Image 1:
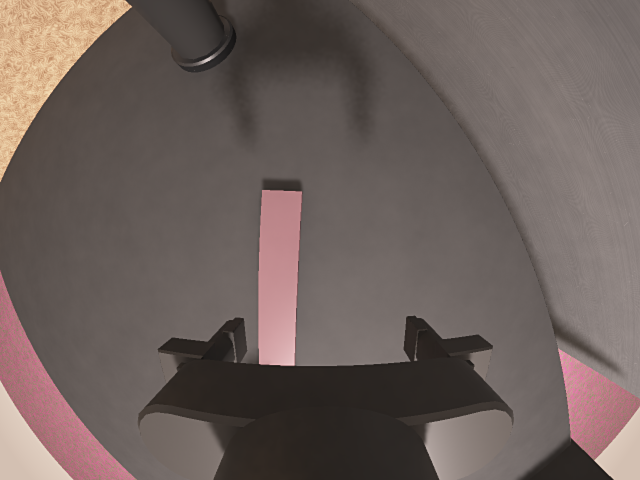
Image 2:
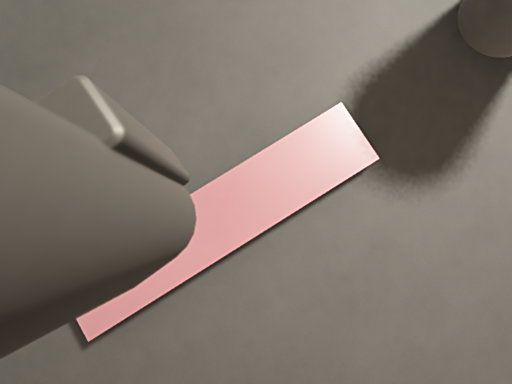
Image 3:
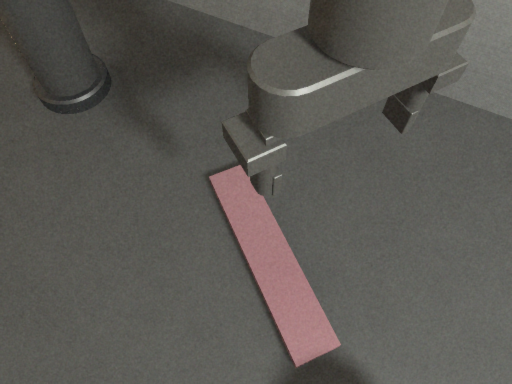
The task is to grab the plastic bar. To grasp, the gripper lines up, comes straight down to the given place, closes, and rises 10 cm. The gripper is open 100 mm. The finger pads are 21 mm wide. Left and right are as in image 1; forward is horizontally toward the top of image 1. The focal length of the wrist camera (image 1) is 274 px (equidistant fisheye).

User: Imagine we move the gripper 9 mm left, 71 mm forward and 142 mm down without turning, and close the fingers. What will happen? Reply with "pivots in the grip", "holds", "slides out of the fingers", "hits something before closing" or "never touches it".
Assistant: hits something before closing

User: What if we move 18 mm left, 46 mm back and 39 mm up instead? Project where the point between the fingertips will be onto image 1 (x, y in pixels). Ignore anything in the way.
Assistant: (293, 433)

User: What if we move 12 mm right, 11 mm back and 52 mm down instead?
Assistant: (339, 322)
